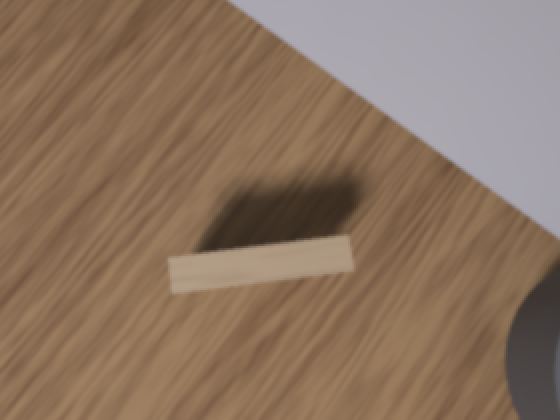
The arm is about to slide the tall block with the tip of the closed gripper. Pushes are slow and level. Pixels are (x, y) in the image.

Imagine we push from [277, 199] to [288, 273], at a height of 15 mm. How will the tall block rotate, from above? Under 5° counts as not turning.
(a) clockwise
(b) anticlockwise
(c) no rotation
a
